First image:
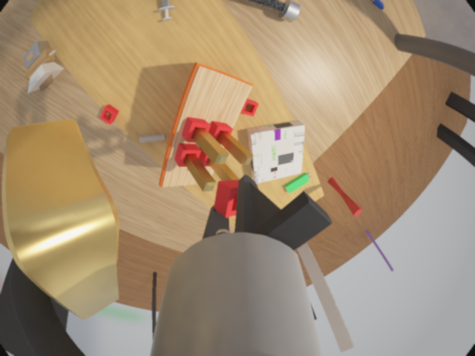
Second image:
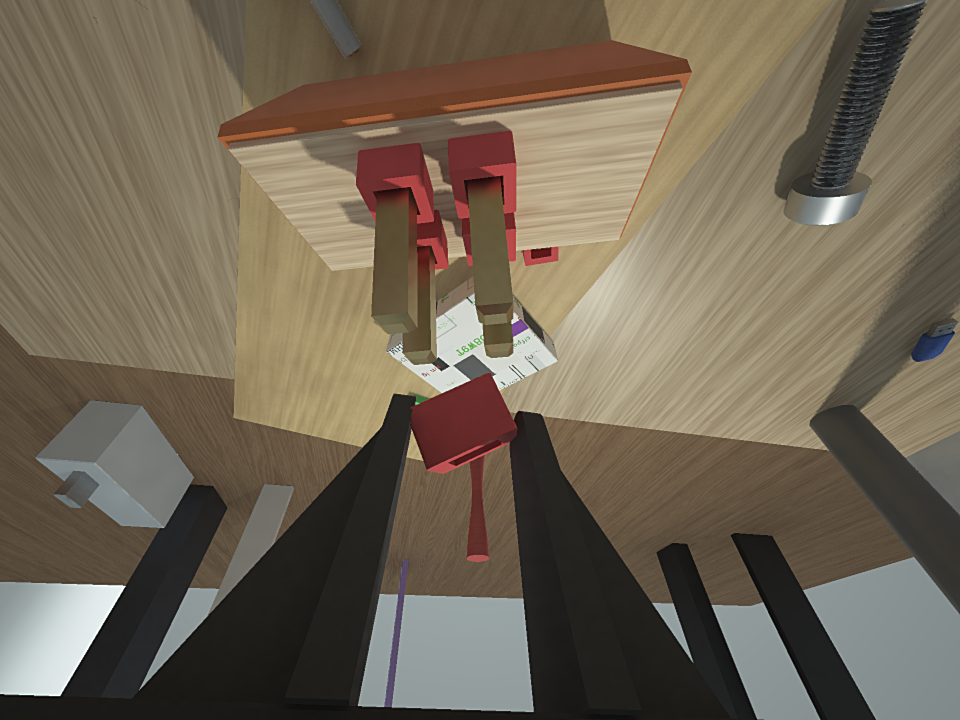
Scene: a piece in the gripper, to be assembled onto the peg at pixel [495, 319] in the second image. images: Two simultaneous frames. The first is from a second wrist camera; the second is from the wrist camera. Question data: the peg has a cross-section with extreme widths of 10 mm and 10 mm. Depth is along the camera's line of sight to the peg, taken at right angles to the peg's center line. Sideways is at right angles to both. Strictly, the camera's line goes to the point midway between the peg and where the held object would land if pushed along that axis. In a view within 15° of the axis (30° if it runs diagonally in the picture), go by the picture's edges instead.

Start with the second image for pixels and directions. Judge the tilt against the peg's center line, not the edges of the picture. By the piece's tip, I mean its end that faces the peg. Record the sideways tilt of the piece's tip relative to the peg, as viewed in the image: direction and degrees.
Left, 20°
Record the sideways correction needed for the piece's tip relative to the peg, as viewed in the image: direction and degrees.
Right, 20°
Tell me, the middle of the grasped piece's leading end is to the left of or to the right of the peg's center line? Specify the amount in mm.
11.8 mm left
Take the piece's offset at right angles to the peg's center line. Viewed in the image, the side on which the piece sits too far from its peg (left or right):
Left
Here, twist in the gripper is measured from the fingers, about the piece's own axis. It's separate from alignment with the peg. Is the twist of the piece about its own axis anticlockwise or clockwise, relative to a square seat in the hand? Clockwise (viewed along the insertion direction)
anticlockwise
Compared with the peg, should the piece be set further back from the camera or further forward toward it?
Further back
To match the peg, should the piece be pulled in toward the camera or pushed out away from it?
Pushed out
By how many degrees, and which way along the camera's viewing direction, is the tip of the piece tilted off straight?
2° away from the camera
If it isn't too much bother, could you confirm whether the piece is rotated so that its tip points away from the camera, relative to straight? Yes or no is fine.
Yes
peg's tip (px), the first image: x=223, y=160
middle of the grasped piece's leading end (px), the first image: x=227, y=193
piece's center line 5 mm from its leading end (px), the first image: x=231, y=196
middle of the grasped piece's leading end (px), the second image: x=454, y=401
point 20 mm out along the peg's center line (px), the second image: x=501, y=390
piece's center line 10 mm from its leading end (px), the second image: x=471, y=440
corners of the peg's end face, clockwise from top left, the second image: x=483, y=315, x=506, y=313, x=506, y=322, x=485, y=325
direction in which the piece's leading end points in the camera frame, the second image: [-0.40, -0.85, 0.34]
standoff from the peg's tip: 23.4 mm
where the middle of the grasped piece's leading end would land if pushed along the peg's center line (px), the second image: x=450, y=311
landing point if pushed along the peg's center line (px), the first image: x=210, y=172
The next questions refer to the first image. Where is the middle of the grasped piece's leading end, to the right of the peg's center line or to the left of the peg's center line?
left
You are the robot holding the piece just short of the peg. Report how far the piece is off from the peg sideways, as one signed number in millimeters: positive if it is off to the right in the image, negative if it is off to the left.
-13.1 mm
